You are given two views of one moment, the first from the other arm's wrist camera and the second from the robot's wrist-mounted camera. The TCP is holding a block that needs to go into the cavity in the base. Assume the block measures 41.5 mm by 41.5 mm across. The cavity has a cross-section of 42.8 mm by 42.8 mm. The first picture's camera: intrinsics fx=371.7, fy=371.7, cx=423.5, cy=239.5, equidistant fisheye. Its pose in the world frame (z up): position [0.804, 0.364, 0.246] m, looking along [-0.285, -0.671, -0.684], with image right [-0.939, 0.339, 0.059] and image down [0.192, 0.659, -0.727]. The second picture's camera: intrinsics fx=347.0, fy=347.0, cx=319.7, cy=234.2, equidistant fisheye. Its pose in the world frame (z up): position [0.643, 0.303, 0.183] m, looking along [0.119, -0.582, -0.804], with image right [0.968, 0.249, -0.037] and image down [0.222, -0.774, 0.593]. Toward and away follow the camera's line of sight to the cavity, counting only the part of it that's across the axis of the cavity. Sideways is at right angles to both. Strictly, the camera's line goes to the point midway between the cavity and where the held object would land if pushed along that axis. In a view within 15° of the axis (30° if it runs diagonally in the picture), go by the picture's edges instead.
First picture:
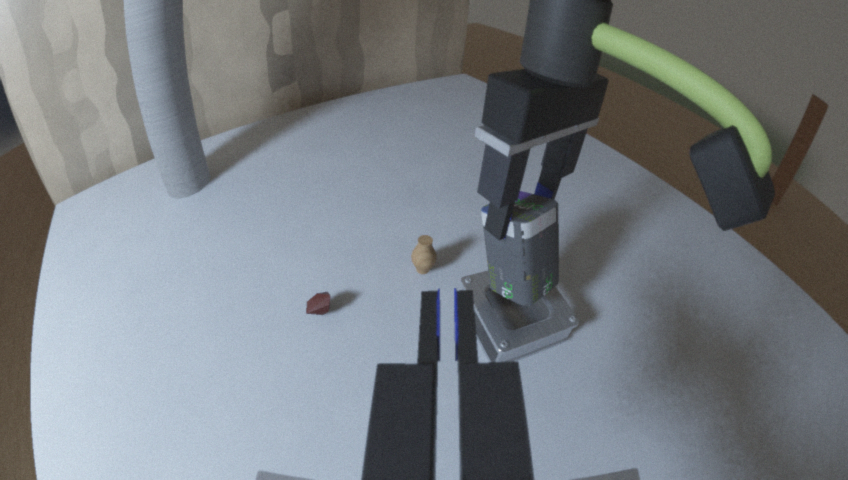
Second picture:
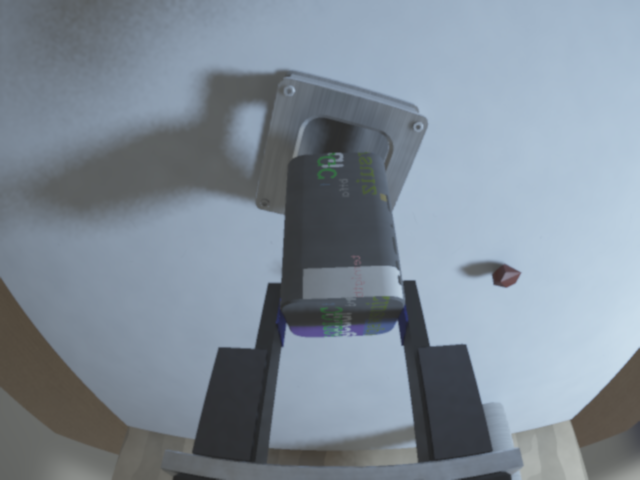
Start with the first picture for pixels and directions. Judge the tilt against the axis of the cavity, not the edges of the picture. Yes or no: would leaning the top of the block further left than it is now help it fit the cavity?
no
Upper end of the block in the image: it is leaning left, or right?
left
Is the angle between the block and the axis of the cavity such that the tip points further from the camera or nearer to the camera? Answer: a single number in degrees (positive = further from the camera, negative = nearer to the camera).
-8
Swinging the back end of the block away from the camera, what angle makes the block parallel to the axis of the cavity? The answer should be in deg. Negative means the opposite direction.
-8
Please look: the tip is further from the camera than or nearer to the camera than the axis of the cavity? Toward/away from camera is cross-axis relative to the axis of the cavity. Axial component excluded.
further
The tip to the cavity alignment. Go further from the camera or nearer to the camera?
nearer
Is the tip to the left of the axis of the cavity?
yes
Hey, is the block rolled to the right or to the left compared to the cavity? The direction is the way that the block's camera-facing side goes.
right
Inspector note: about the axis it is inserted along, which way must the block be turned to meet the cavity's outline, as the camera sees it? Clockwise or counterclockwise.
clockwise
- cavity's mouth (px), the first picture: (519, 301)
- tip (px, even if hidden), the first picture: (524, 284)
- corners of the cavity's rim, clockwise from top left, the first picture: (483, 287), (528, 274), (555, 314), (508, 330)
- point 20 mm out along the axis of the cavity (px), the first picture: (525, 284)
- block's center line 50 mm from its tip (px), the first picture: (521, 224)
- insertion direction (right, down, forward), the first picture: [-0.06, 0.73, 0.68]
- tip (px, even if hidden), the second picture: (336, 184)
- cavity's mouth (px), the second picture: (339, 165)
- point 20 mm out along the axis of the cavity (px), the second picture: (340, 184)
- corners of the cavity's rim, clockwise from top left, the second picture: (307, 114), (394, 138), (366, 210), (288, 191)
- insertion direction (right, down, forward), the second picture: [0.04, -0.59, 0.80]
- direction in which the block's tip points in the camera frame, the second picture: [-0.01, -0.84, 0.54]
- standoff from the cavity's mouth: 17 mm
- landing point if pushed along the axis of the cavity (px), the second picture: (336, 169)
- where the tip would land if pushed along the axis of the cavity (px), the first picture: (518, 298)
